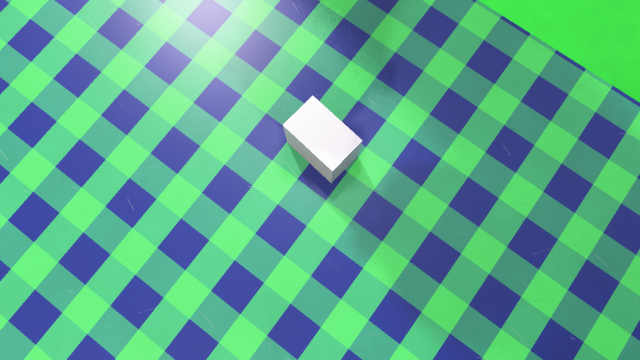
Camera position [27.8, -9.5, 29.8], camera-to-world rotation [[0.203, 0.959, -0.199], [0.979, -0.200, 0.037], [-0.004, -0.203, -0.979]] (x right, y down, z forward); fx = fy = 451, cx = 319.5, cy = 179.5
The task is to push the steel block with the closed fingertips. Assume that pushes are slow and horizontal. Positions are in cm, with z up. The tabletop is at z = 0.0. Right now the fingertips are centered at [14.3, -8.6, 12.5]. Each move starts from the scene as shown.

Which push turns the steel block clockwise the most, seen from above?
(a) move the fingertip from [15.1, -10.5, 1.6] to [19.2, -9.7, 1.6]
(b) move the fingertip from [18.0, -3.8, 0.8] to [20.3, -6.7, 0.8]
(b)

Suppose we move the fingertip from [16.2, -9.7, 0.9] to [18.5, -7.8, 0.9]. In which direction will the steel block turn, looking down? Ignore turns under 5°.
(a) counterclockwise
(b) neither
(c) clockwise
c

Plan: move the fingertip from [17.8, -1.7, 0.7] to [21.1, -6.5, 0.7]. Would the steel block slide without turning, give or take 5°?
No

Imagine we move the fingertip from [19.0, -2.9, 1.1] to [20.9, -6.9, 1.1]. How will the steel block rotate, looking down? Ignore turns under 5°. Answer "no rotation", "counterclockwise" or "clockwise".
clockwise
